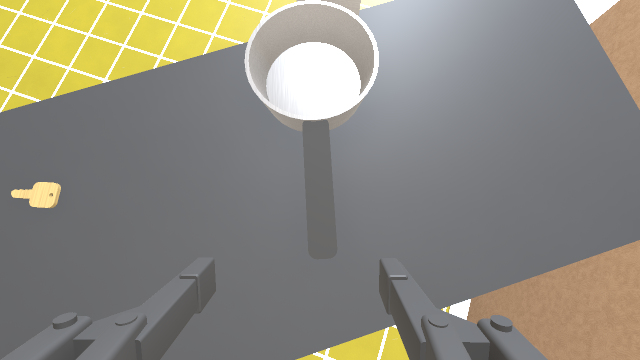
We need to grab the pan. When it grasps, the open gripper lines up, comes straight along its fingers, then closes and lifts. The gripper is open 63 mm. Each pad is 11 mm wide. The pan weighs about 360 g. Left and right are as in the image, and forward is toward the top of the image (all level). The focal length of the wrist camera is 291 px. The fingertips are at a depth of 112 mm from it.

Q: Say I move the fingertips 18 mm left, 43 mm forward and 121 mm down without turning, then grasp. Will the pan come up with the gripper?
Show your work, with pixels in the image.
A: Open fingertips: [250, 204] and [327, 204]
Their height above the table: 30 mm
Way in: a finger hits the pan at [329, 216].
Answer: No.

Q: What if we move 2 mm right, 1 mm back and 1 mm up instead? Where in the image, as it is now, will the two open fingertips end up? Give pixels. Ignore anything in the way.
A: [219, 276] and [384, 277]

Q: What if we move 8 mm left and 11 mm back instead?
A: [191, 304] and [357, 305]
